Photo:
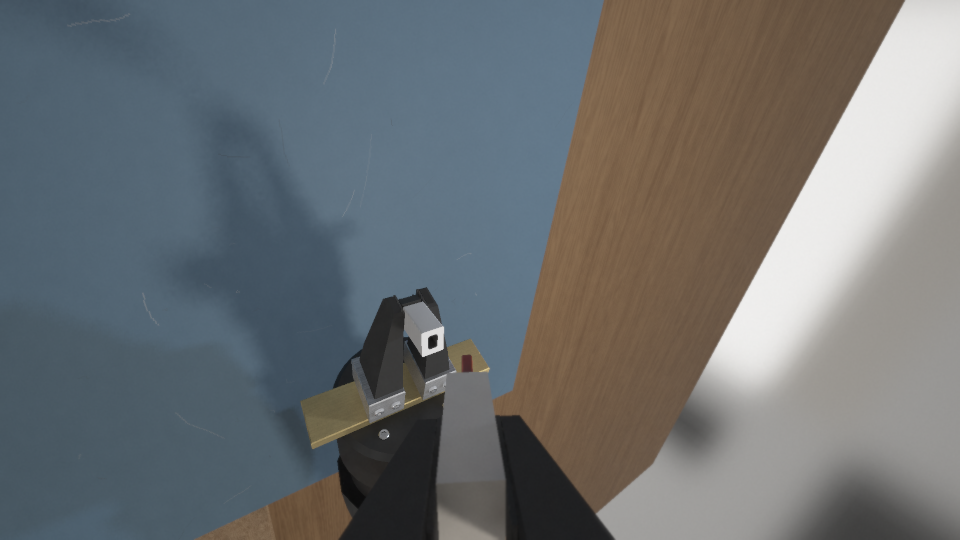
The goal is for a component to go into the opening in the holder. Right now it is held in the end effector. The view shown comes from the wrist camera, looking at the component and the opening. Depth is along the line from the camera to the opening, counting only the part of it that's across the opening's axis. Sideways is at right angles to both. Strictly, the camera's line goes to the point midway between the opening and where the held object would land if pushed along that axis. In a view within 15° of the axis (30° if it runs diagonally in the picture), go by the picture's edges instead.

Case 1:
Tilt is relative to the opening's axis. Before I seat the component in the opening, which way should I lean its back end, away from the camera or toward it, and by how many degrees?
Away from the camera, by 30 degrees.
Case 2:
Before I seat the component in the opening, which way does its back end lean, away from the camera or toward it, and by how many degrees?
Toward the camera, by 30 degrees.
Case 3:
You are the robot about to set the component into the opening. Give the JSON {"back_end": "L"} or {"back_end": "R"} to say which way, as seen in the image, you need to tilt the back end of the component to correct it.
{"back_end": "R"}
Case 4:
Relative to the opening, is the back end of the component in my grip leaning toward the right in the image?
No
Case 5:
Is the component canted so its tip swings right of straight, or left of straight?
Right
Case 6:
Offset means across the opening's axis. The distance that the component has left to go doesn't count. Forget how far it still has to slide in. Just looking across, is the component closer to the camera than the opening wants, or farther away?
closer
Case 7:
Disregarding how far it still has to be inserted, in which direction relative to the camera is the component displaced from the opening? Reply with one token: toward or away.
toward
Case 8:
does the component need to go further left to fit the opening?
yes
